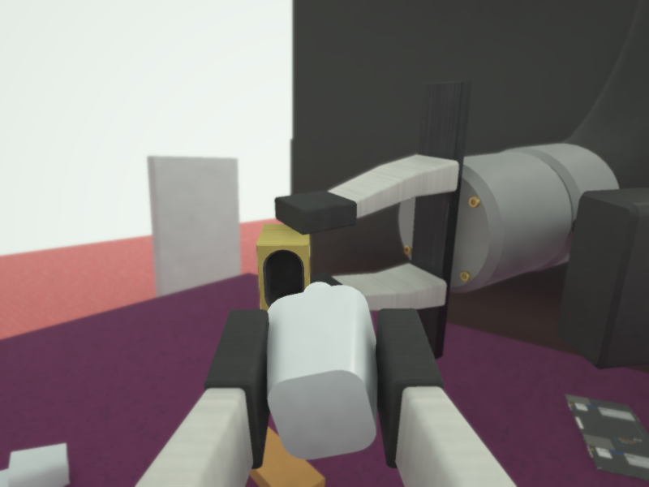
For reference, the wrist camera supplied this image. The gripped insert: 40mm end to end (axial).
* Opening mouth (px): (284, 282)
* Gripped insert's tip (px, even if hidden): (323, 310)
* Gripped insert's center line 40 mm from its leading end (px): (322, 415)
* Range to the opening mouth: 13.4 cm
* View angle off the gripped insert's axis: 30°
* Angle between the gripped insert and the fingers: 6°
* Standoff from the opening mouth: 19.9 mm
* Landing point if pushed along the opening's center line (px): (321, 280)
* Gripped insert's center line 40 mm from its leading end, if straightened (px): (330, 415)
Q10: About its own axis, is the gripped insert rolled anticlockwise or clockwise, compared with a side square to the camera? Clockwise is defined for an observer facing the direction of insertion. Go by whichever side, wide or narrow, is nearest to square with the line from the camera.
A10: Anticlockwise
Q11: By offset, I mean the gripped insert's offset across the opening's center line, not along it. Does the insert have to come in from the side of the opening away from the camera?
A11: No
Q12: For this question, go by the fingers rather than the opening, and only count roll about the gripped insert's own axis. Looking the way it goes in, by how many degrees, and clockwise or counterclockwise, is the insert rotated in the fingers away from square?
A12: It's rotated 13° counterclockwise away from square.
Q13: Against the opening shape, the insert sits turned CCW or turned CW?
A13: CCW
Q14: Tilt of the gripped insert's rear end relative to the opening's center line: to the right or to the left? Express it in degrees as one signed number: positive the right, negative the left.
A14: -2
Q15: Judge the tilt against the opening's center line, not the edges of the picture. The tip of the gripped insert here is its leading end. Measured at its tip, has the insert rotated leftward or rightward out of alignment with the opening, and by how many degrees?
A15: Rightward, 2°
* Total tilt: 2°
